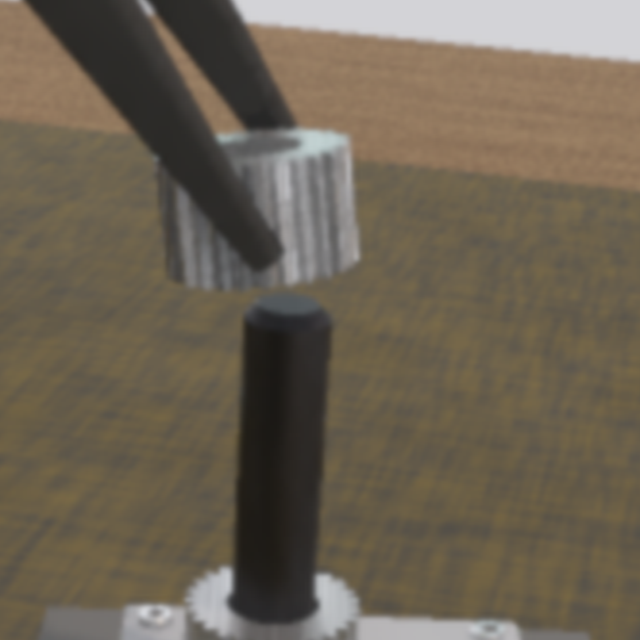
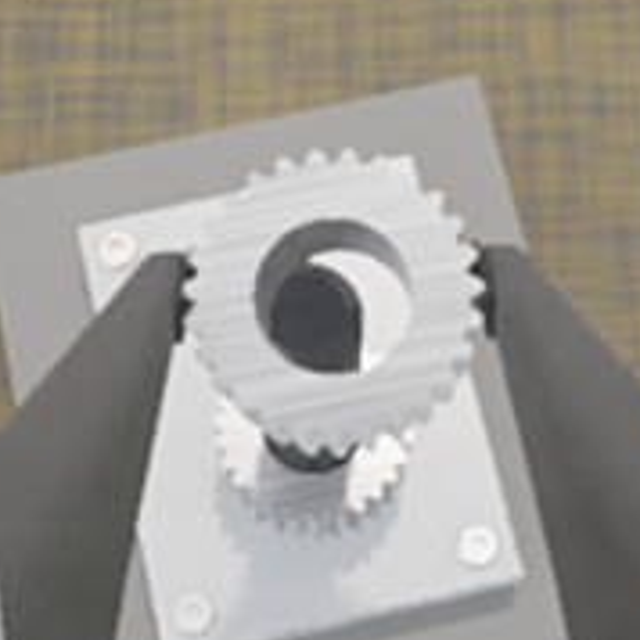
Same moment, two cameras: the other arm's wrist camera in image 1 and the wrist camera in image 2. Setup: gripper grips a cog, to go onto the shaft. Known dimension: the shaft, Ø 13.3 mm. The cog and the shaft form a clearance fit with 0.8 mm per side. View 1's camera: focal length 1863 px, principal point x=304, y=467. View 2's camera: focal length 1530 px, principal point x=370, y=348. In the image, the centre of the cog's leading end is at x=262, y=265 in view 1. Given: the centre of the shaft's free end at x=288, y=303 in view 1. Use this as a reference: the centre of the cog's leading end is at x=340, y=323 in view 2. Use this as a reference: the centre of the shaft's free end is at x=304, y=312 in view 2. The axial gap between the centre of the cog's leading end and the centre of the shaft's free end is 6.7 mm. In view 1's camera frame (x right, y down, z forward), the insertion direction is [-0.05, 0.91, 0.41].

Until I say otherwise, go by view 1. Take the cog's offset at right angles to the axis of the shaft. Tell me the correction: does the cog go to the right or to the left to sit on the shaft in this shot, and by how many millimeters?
To the right, 4 millimeters
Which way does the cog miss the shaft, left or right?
left
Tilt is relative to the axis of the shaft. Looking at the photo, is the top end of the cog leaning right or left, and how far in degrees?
Left, 8°
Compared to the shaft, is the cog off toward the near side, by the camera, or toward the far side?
Toward the near side, 3 mm.
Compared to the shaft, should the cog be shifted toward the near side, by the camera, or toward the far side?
Toward the far side, 3 mm.
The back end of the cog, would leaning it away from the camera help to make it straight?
No
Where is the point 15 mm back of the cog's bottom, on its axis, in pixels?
x=252, y=162
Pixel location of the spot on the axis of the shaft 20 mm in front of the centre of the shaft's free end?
x=296, y=171
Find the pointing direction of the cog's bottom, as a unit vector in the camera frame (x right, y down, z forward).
[0.09, 0.94, 0.34]
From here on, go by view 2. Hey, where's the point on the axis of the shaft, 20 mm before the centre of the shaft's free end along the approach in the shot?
x=298, y=248
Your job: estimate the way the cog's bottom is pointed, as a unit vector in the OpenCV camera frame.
[0.02, 0.13, 0.99]
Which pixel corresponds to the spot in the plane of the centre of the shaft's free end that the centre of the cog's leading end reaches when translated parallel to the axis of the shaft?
x=340, y=341
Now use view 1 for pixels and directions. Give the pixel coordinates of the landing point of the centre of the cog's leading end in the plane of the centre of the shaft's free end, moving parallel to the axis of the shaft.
x=260, y=309
